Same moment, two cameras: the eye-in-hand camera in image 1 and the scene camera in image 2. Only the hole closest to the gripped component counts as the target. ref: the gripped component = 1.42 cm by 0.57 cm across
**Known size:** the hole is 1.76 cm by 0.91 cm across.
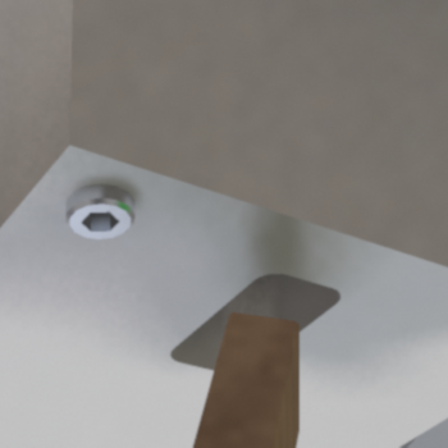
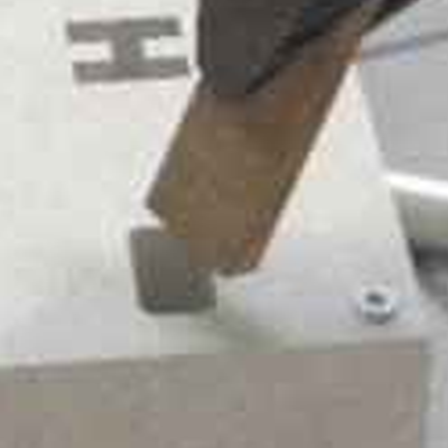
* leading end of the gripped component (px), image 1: (266, 372)
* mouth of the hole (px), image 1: (253, 326)
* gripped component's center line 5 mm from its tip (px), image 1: (254, 422)
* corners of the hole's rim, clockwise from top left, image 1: (162, 358), (267, 269), (350, 293), (240, 377)
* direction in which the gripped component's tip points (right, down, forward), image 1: [0.23, -0.57, 0.79]
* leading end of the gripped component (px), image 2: (199, 238)
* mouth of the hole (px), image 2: (172, 269)
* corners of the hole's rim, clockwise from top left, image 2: (124, 227), (202, 222), (221, 311), (141, 317)
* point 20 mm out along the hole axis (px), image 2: (172, 123)
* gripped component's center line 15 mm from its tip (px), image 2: (247, 132)
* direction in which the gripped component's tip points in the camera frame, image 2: [-0.34, 0.80, 0.48]
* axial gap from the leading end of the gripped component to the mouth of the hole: 7.1 mm
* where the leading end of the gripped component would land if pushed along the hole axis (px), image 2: (199, 290)
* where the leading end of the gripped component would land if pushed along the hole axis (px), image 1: (257, 298)
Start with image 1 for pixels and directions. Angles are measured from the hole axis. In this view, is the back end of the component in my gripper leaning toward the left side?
Yes
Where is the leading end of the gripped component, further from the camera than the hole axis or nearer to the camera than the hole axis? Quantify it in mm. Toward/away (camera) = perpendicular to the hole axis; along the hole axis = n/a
nearer, 5.0 mm
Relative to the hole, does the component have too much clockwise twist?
No.
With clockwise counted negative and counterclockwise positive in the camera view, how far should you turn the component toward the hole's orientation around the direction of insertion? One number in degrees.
-37°
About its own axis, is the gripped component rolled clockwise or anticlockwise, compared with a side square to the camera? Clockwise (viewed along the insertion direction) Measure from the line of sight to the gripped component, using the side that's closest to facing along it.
anticlockwise
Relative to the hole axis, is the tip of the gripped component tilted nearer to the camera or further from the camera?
further
